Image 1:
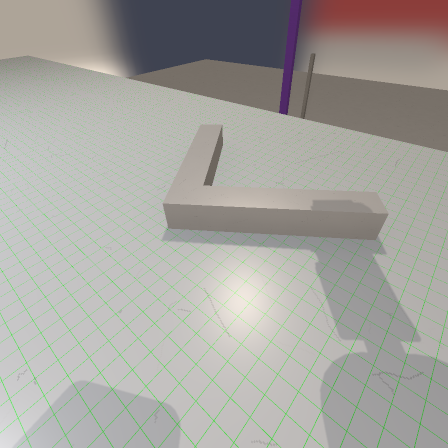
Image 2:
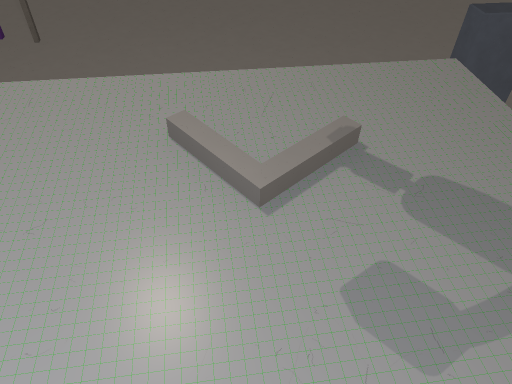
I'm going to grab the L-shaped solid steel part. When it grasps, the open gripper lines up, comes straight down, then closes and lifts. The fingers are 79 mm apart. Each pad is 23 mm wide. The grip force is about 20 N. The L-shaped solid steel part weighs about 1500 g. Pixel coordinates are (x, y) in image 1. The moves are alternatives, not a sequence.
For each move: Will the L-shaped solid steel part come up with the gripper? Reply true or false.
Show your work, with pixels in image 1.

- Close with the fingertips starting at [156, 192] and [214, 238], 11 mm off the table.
Way in: clear.
The fingers overlap it by 14 mm from their tips.
They meet a corner or a slope.
That's too steep for friction to hold.
Answer: false

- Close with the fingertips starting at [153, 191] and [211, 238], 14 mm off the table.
Way in: clear.
The fingers overlap it by 11 mm from their tips.
They meet a corner or a slope.
That's too steep for friction to hold.
Answer: false
